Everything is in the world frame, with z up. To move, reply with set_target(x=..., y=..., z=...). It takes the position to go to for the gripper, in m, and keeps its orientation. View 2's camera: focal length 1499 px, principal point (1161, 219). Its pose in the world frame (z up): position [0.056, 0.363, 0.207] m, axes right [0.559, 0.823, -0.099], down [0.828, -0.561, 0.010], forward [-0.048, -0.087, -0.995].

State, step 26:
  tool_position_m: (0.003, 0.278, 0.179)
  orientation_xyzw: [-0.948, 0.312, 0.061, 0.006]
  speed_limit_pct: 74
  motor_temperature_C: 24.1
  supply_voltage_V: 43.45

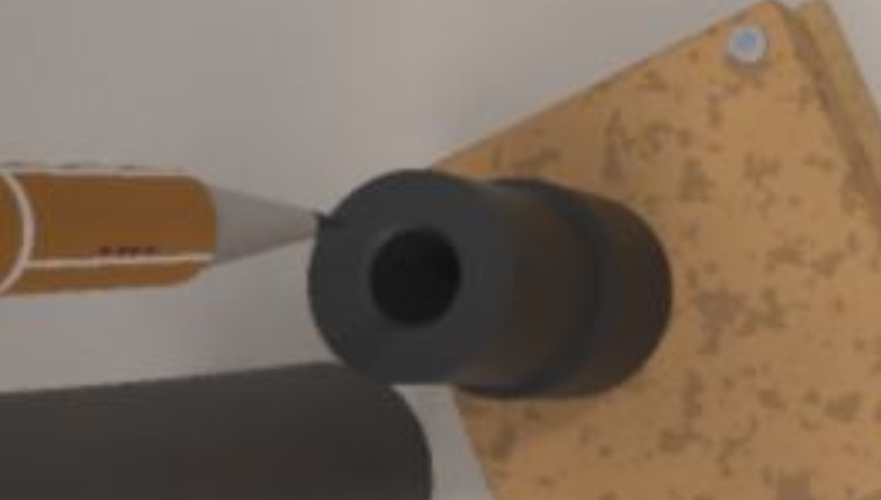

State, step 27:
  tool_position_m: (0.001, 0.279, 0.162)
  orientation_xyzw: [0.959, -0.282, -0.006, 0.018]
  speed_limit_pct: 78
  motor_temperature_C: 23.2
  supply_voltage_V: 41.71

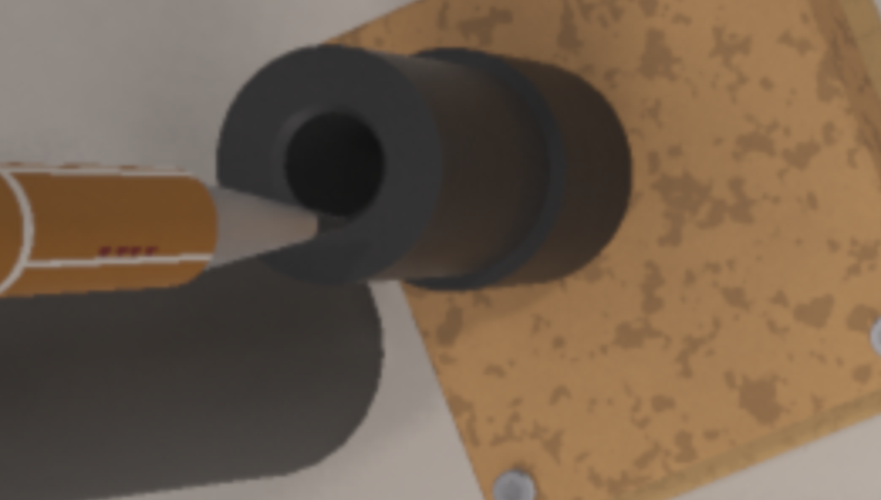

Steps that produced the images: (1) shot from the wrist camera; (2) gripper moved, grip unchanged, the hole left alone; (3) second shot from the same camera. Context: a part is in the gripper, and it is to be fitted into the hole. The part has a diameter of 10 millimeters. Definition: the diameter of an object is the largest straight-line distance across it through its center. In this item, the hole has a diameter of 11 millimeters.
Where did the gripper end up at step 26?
(0.003, 0.278, 0.179)
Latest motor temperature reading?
23.2 C
